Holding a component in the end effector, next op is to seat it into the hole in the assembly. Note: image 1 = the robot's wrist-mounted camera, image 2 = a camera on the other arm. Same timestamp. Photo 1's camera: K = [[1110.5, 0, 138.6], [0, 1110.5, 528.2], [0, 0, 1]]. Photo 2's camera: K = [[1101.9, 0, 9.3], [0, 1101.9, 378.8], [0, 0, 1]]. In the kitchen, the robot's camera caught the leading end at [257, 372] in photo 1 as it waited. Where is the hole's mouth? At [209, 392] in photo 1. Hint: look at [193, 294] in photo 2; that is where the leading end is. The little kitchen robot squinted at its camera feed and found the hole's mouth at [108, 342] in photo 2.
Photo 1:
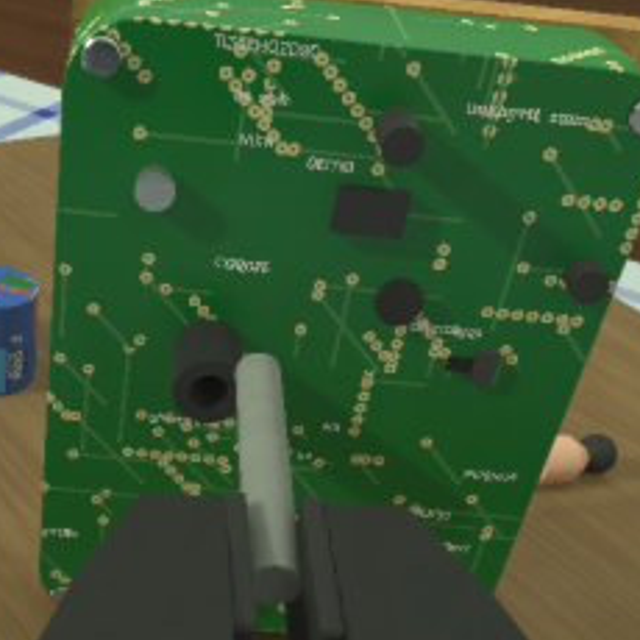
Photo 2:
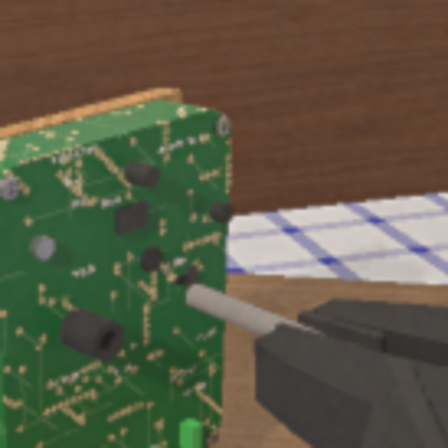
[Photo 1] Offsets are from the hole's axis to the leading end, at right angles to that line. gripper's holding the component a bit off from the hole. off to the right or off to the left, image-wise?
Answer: to the right
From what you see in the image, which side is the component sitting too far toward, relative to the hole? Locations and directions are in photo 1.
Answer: The right
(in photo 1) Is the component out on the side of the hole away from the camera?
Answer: No
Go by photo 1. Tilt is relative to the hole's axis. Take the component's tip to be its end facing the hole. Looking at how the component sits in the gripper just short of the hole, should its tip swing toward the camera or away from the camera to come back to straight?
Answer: Its tip should swing 2° away from the camera.
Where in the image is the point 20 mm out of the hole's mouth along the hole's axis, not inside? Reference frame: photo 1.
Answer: [211, 467]
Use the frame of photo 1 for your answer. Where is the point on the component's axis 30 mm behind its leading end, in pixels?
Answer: [269, 528]
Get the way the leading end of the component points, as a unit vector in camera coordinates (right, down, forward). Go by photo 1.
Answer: [0.04, -0.66, 0.75]
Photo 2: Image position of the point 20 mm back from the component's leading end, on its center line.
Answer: [257, 320]
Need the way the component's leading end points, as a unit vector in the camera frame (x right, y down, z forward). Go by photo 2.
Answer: [-0.62, -0.35, 0.70]
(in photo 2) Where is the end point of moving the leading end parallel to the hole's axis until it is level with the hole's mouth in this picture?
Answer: [115, 266]
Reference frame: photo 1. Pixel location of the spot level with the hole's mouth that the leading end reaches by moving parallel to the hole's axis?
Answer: [248, 274]
